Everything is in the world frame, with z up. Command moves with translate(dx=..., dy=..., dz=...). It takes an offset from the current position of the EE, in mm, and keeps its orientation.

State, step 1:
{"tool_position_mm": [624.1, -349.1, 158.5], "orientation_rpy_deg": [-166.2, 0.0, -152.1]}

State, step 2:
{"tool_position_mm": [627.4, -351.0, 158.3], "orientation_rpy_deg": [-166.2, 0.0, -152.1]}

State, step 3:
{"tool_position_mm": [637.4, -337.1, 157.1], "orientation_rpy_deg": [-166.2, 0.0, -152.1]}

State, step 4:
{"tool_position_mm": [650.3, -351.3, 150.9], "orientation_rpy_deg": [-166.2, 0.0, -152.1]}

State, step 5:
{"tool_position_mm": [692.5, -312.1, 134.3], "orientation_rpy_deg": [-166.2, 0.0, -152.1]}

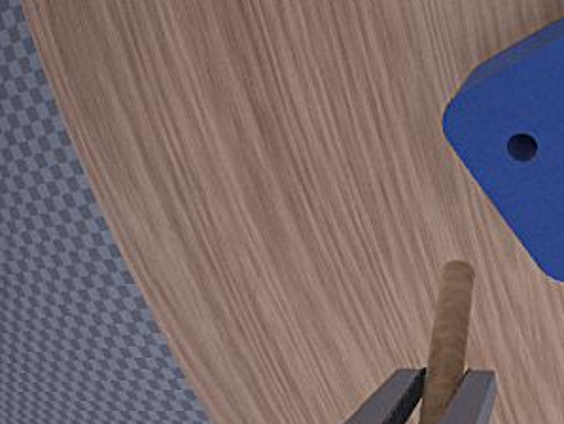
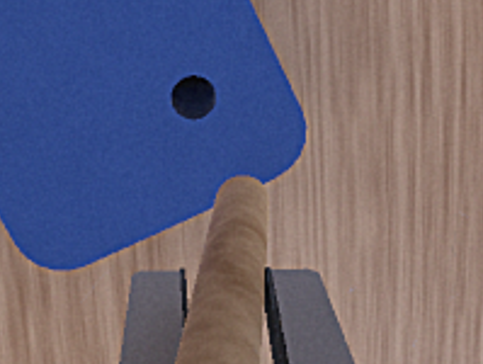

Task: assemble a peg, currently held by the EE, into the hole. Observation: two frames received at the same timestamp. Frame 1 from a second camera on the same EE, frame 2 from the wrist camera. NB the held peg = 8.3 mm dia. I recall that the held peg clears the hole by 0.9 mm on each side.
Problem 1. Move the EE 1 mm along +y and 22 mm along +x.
translate(dx=22.0, dy=1.0, dz=0.0)
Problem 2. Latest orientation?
[-166.2, 0.0, -152.1]
